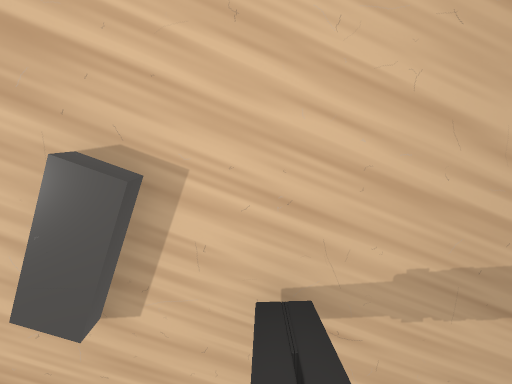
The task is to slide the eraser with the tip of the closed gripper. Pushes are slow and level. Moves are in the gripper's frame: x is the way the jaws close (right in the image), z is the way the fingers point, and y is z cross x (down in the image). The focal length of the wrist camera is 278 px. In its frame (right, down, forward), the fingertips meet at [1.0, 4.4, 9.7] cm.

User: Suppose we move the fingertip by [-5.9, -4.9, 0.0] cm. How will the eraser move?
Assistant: It slides, and turns counterclockwise by about 35° (seen from above).

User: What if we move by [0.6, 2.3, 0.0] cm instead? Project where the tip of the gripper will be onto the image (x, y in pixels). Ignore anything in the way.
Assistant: [300, 373]
